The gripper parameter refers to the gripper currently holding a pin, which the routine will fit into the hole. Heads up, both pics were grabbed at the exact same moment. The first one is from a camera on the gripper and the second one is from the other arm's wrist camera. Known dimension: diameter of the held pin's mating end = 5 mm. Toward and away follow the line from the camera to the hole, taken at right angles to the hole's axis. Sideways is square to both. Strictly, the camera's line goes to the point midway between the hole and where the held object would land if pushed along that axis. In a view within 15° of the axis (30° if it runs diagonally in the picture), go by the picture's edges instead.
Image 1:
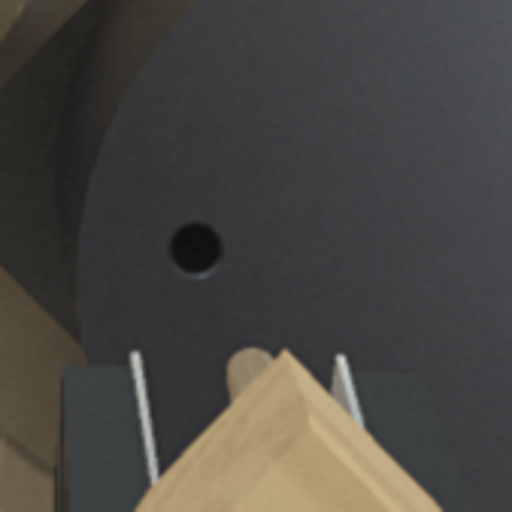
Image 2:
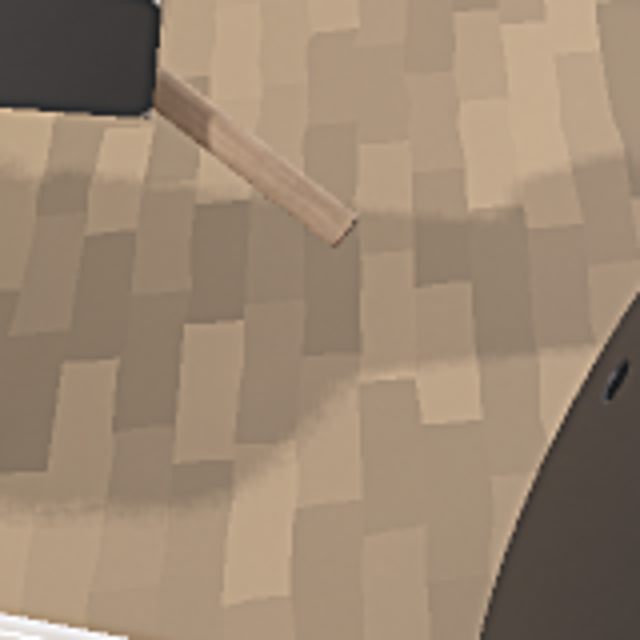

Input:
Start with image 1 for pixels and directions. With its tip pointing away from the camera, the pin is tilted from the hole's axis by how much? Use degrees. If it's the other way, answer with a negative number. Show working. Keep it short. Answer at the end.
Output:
If it were straight, the pin would be seen about 21° from end-on
It's seen about 11° from end-on
Its tail end leans 21 - 11 = 10° closer to the camera, so its tip points farther from the camera
So: 10

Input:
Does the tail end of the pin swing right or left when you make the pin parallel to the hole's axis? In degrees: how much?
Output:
2° right
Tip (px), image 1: [253, 375]
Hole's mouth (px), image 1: [195, 250]
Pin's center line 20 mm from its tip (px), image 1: [265, 422]
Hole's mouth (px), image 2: [615, 380]
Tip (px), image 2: [347, 233]
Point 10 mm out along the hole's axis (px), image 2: [548, 343]
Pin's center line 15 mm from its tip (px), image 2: [248, 156]
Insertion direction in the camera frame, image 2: [0.84, 0.49, 0.24]
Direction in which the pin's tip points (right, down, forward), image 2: [0.78, 0.62, 0.13]
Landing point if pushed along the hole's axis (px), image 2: [615, 382]
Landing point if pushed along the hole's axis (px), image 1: [200, 253]
